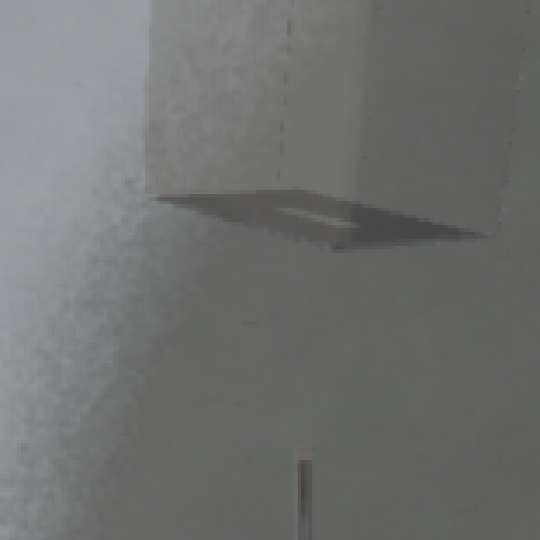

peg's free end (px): (302, 450)
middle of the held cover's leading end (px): (317, 217)
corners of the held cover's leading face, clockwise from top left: (137, 196), (301, 187), (506, 239), (336, 253)
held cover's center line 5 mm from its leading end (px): (326, 107)
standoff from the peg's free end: 0.0123 m
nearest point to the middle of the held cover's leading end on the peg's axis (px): (303, 210)
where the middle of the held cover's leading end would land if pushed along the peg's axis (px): (315, 466)
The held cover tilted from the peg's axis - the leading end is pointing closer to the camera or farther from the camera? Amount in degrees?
farther, 4°
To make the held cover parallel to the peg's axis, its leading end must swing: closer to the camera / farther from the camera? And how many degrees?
closer, 4°
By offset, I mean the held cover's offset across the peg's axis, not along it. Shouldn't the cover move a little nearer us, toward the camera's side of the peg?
No
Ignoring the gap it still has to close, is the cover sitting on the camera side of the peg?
Yes
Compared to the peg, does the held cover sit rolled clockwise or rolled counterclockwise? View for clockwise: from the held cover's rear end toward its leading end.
counterclockwise
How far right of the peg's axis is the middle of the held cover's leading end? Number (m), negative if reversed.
0.0007
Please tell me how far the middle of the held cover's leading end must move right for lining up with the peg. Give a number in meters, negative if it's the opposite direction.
-0.0007
